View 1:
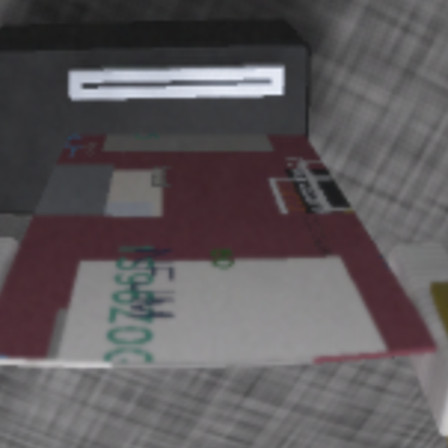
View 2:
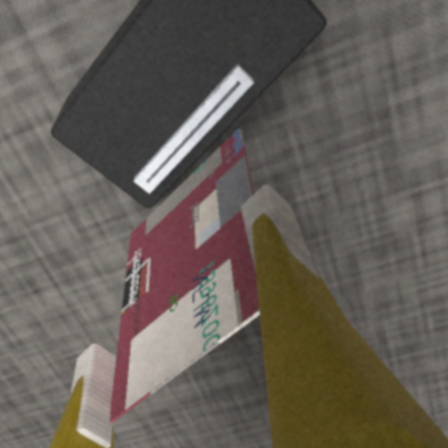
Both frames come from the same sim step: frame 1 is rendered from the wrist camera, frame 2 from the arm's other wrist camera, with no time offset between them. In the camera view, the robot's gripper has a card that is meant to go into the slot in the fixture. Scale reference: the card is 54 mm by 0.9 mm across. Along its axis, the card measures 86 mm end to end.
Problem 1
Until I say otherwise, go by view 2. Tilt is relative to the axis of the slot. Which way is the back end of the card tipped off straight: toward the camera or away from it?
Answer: The back end is tipped away from the camera.
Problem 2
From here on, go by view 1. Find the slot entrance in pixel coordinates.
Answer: (176, 83)
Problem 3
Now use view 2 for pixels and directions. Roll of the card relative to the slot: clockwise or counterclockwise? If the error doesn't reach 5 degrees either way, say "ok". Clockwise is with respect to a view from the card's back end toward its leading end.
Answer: ok
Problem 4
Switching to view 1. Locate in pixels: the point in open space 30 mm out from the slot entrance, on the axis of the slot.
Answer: (176, 115)
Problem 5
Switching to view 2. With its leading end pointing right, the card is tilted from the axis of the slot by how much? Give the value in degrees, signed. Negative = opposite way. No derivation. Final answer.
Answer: -1.0
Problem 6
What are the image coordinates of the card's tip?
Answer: (182, 184)
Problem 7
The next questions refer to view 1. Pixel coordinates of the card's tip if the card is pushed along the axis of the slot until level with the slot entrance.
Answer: (185, 88)
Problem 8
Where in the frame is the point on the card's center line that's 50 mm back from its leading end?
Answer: (196, 230)
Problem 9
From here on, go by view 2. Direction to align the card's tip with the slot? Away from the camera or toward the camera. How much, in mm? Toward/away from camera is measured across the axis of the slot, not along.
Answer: toward, 0.9 mm
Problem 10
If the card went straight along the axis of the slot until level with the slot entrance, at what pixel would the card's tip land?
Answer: (183, 137)
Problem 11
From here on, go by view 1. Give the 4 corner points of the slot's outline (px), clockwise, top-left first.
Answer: (83, 82), (270, 78), (270, 84), (83, 88)
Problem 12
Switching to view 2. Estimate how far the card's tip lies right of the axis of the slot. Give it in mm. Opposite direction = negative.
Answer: -2.8
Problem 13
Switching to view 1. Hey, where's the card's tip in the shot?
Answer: (187, 137)
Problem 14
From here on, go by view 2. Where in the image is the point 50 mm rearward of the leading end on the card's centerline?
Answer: (183, 273)
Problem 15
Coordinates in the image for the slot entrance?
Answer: (190, 135)
